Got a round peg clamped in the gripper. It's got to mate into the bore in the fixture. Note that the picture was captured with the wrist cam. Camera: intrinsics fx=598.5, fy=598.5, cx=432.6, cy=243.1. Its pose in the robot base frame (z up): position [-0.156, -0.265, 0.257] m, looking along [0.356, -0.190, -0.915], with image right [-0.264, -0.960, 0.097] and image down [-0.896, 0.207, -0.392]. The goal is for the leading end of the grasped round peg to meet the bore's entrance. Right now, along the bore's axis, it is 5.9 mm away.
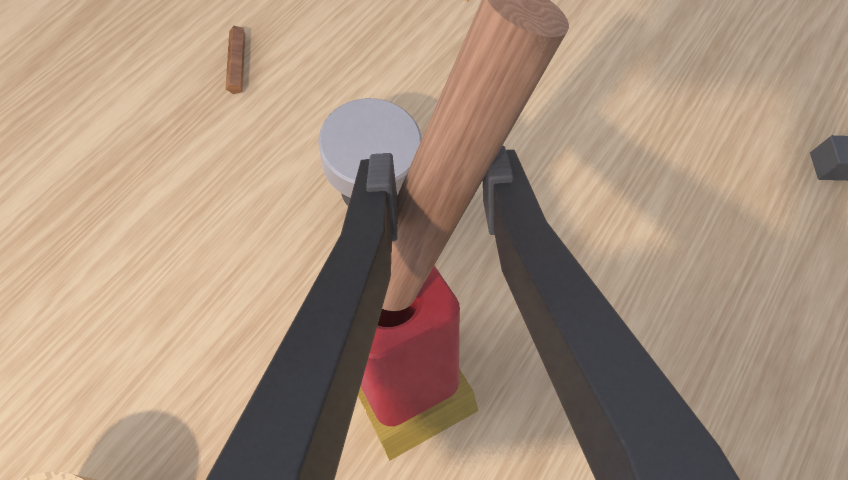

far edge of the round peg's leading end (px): (385, 263)
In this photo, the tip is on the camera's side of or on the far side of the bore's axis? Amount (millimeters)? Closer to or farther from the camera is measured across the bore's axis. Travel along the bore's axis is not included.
far side, 0.6 mm
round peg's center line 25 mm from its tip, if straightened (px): (380, 233)
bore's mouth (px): (389, 299)
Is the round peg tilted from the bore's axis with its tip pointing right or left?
left
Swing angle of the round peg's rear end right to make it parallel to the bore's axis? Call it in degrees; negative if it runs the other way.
-21
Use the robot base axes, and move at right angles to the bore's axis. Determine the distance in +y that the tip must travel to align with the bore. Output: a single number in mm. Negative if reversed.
+0.7
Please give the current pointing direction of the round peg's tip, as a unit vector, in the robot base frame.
[-0.20, 0.30, -0.93]
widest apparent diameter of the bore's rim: 57 px
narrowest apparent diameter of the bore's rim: 48 px
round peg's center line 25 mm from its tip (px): (416, 232)
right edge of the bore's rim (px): (417, 294)
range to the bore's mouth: 17.8 cm
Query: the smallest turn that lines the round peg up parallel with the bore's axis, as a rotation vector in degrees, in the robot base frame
[-20, 3, 5]
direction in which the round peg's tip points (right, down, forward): [-0.33, 0.61, 0.72]
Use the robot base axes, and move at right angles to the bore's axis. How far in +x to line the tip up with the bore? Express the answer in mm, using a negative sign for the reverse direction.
-0.5
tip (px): (389, 286)
